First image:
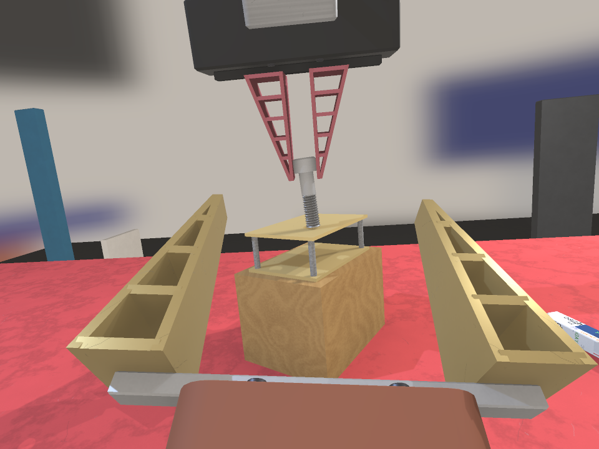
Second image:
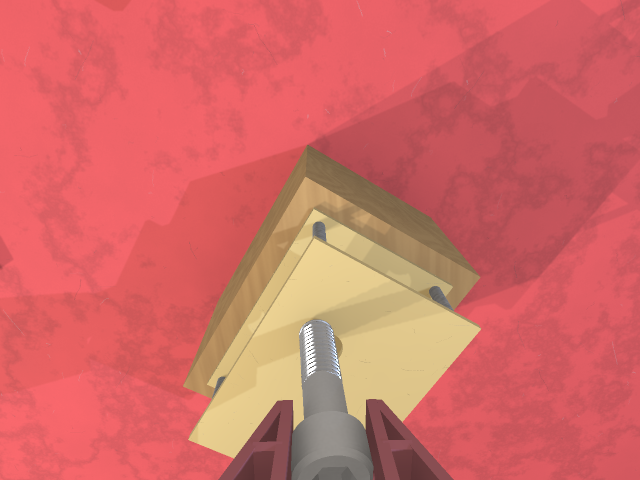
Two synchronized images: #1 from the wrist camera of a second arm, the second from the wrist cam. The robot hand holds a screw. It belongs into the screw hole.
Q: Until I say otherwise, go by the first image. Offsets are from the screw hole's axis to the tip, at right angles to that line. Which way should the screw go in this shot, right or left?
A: It should go left.

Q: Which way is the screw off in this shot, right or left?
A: It's off to the right.

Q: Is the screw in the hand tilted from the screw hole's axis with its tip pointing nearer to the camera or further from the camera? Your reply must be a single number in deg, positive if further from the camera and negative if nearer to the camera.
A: -1

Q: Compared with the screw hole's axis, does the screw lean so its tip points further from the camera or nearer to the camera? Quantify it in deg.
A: Nearer, 1°

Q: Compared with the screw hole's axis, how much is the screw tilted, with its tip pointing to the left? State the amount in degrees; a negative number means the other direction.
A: -3

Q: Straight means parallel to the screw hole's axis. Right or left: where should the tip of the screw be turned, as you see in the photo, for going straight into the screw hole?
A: left

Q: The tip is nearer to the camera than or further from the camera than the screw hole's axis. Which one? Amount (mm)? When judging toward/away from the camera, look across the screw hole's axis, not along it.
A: Nearer, 7.7 mm

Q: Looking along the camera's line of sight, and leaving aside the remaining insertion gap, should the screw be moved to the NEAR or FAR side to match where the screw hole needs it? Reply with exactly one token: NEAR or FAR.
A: FAR
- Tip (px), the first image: x=313, y=226
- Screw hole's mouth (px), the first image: x=310, y=226
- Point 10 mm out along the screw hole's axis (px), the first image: x=309, y=215
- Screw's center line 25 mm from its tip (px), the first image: x=309, y=196
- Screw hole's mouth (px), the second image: x=323, y=348
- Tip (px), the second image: x=316, y=333
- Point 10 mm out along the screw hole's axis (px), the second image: x=324, y=366
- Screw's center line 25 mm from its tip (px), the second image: x=322, y=384
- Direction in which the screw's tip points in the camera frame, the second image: [-0.08, -0.38, 0.92]
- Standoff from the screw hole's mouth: 1.6 mm
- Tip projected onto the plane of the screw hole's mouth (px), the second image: x=316, y=330
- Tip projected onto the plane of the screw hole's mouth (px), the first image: x=313, y=228

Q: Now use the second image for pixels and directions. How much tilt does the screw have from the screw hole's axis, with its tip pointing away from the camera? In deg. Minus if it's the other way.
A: -1
